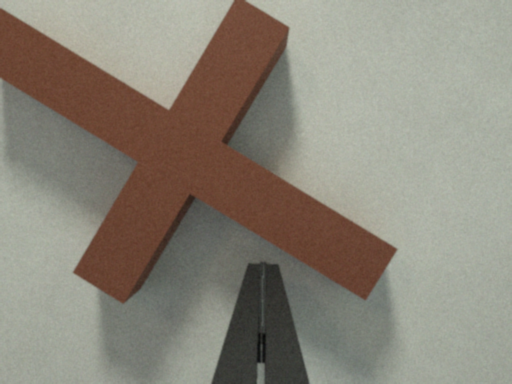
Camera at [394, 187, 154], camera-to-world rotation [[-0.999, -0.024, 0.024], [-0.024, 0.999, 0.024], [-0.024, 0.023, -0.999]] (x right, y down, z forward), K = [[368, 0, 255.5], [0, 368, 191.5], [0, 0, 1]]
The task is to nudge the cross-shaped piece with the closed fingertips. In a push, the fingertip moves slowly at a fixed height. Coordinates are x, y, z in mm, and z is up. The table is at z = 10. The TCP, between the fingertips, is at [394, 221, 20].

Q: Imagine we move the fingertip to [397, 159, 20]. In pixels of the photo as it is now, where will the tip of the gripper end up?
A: [258, 105]

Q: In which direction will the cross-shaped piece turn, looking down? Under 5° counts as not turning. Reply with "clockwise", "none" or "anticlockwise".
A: anticlockwise
